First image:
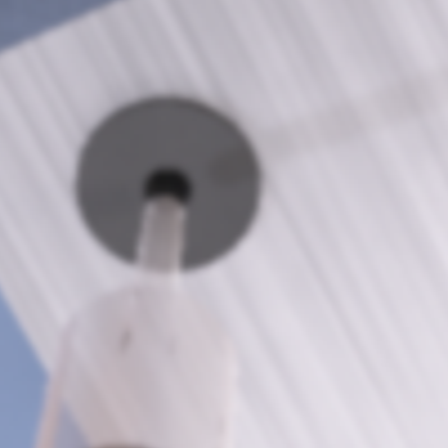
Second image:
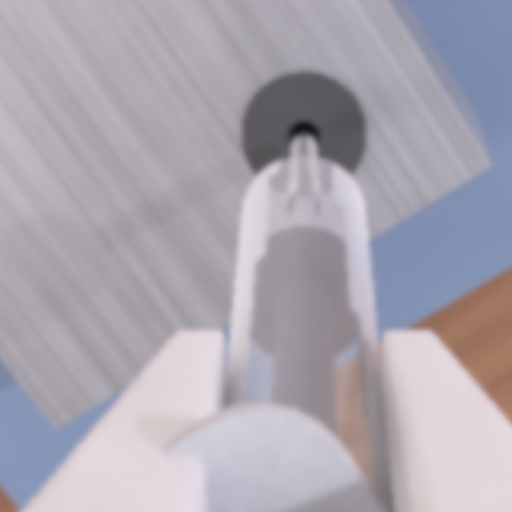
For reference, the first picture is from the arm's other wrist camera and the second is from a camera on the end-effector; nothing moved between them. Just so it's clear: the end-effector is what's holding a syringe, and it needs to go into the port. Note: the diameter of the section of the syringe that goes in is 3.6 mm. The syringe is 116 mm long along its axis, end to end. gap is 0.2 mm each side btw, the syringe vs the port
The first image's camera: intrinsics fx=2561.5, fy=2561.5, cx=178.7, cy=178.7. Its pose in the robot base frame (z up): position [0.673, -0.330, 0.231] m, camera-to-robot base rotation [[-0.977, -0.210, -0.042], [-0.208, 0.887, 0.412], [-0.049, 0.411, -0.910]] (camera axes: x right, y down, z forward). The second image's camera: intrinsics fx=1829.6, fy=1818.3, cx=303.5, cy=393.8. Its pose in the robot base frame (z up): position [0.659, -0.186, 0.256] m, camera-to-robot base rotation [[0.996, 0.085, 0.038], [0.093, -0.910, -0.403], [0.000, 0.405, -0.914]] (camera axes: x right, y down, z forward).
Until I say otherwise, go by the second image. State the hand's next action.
It's lined up and straight, so push it straight in.
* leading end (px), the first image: [164, 213]
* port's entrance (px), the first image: [167, 189]
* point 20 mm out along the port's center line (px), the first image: [153, 304]
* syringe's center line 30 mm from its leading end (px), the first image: [140, 402]
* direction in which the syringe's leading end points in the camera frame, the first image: [0.05, -0.41, 0.91]
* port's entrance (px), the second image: [304, 136]
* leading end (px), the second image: [304, 147]
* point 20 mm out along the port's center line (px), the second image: [304, 187]
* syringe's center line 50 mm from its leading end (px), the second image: [304, 301]
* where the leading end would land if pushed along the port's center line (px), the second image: [304, 136]
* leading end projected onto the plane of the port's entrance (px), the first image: [167, 189]
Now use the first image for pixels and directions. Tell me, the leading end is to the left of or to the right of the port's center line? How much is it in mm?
0.0 mm
